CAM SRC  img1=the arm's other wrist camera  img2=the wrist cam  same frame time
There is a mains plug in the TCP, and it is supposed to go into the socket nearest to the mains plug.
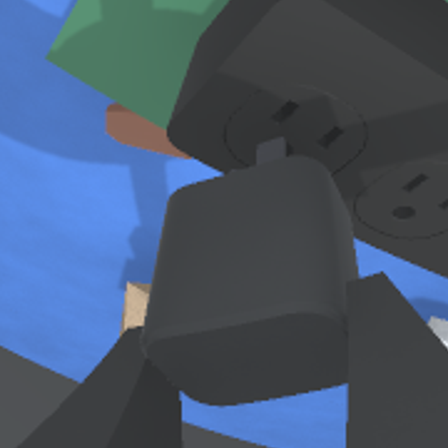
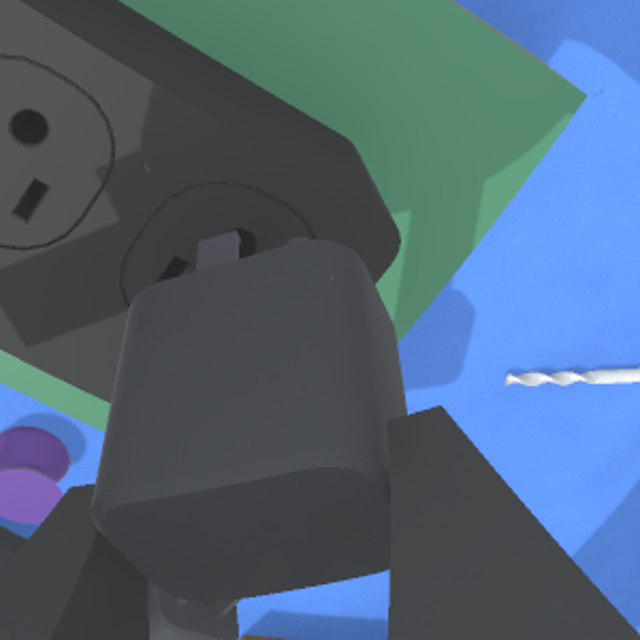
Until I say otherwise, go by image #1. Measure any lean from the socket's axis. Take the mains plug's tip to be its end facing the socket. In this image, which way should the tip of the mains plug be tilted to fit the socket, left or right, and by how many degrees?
Right, 6 degrees

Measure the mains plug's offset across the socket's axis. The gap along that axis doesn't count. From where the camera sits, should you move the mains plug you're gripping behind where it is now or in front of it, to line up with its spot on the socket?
In front

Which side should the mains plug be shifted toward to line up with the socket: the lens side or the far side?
the lens side

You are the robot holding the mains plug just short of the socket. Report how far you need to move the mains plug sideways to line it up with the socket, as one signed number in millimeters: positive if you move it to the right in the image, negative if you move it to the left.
+6.5 mm

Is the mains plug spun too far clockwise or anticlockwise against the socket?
clockwise

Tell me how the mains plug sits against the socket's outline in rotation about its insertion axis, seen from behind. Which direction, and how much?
Clockwise, 33 degrees

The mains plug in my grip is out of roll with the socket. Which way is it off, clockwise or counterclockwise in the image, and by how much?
Clockwise, by 33°.

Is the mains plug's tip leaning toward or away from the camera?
It's leaning away from the camera.

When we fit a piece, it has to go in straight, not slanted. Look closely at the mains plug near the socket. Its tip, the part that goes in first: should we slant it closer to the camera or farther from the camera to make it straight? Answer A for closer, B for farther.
A

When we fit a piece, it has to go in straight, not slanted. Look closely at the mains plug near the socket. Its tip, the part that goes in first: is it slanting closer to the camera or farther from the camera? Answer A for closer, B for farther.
B
